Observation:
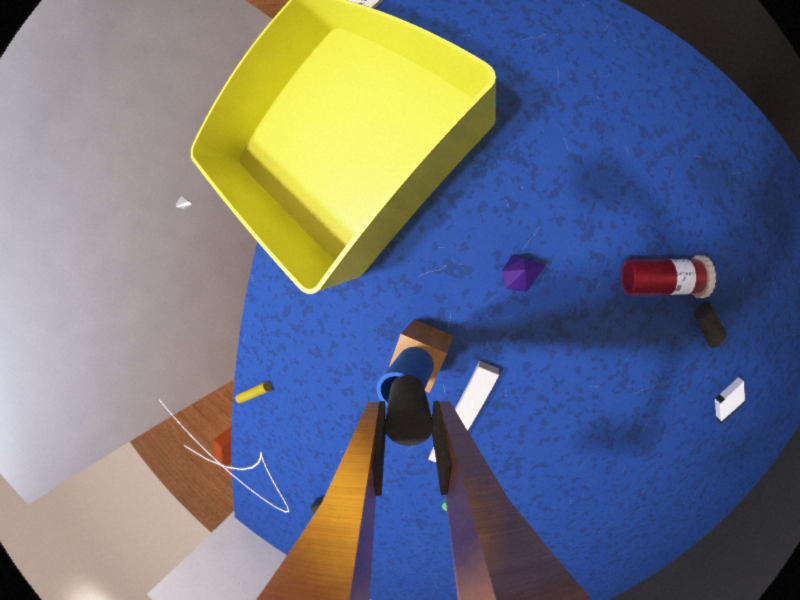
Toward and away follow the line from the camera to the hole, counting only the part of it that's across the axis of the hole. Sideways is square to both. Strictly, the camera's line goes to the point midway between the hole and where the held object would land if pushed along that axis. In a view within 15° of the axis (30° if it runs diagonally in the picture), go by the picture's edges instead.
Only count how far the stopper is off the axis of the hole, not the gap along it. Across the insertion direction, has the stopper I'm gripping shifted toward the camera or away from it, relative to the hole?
It has shifted toward the camera.
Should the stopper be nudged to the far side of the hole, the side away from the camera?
Yes
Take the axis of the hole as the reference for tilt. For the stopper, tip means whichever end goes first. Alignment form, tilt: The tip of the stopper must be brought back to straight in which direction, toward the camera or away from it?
The tip must be brought back 8° toward the camera.
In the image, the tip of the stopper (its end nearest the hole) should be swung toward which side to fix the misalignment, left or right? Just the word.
right
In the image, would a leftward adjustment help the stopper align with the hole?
Yes
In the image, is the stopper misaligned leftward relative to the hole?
No
